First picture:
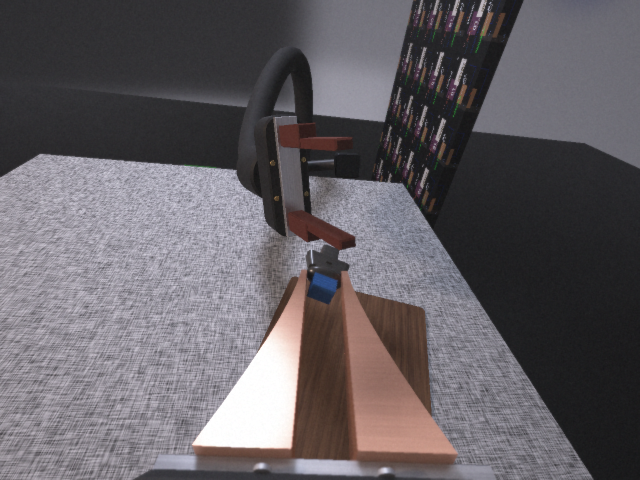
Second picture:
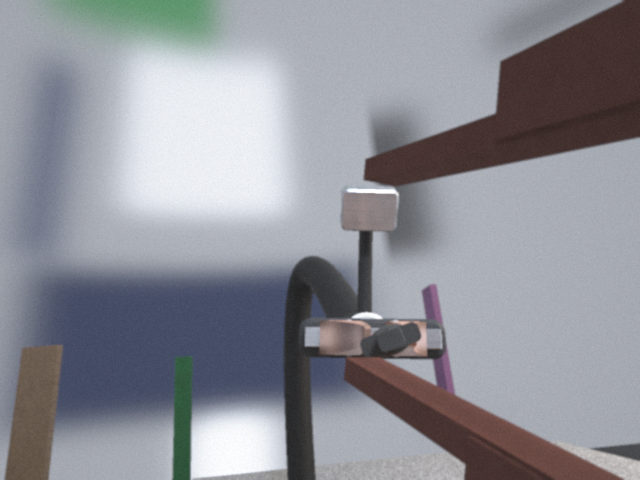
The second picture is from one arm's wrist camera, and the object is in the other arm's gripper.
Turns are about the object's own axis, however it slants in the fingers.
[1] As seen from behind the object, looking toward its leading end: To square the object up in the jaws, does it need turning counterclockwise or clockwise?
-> counterclockwise

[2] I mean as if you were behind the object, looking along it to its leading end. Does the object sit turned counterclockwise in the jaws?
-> no
